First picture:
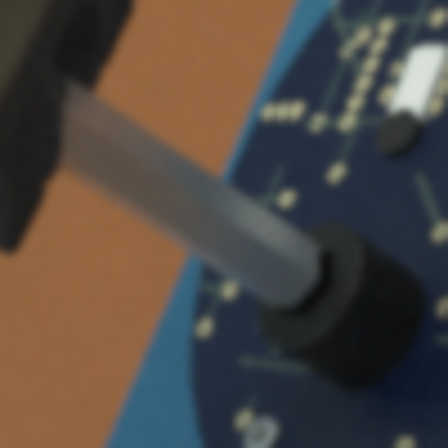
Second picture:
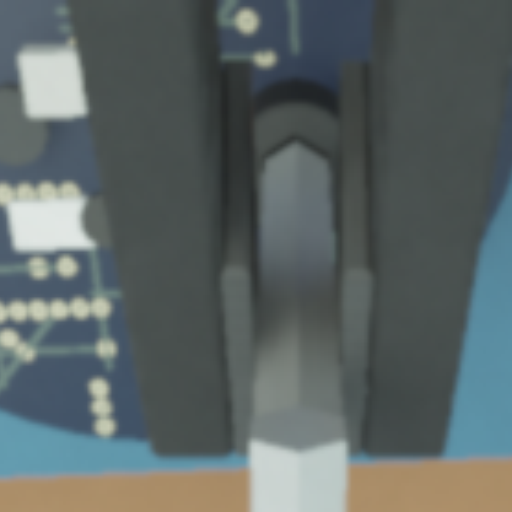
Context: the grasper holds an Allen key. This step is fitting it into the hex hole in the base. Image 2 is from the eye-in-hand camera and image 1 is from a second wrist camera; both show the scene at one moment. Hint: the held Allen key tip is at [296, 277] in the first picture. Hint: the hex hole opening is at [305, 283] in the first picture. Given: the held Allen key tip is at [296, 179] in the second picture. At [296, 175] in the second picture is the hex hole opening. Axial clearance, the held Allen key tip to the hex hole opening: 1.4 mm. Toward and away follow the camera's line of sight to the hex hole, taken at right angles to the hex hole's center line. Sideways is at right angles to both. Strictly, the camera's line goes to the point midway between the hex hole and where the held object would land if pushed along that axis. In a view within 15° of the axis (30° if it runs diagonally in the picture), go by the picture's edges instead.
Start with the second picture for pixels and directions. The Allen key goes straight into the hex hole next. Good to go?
Not yet. Turn the Allen key 2.9 degrees anticlockwise, as seen from its tail end. Then slide it straight in.
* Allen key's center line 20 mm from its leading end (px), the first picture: [151, 181]
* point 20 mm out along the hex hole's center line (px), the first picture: [162, 187]
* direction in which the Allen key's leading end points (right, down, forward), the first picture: [0.74, 0.45, 0.50]
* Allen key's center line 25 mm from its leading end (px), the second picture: [297, 263]
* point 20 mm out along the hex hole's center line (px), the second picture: [295, 239]
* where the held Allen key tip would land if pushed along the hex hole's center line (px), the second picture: [296, 175]
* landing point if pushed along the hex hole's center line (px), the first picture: [306, 283]
